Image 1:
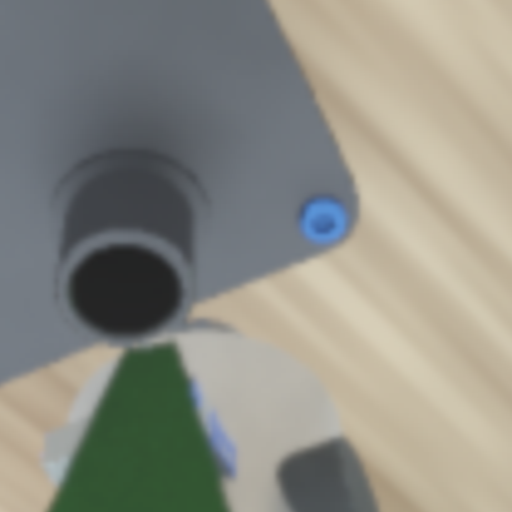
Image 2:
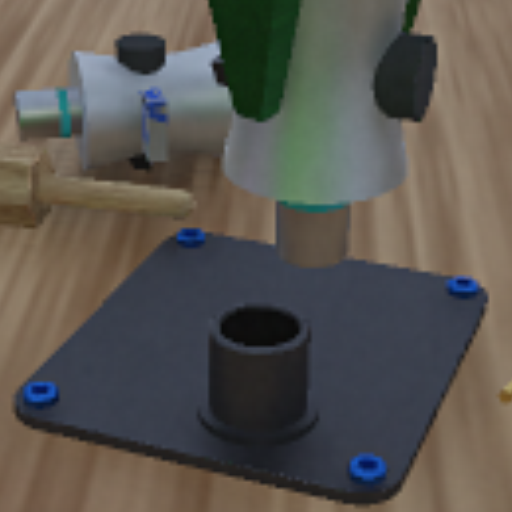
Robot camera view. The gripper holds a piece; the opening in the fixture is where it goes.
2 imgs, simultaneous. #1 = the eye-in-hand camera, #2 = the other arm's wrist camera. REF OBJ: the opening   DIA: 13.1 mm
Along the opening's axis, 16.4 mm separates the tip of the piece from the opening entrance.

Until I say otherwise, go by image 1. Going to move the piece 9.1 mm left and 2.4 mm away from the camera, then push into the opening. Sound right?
Yes. It's already straight, so go ahead.
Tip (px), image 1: (202, 360)
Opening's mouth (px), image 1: (124, 293)
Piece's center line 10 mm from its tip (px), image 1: (203, 417)
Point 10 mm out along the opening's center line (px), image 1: (121, 341)
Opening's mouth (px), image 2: (259, 325)
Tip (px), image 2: (311, 251)
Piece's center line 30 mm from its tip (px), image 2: (318, 64)
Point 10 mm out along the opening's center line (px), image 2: (260, 271)
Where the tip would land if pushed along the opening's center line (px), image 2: (307, 342)
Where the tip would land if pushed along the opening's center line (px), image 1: (201, 278)

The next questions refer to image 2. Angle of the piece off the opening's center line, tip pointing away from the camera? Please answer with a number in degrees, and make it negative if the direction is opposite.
0
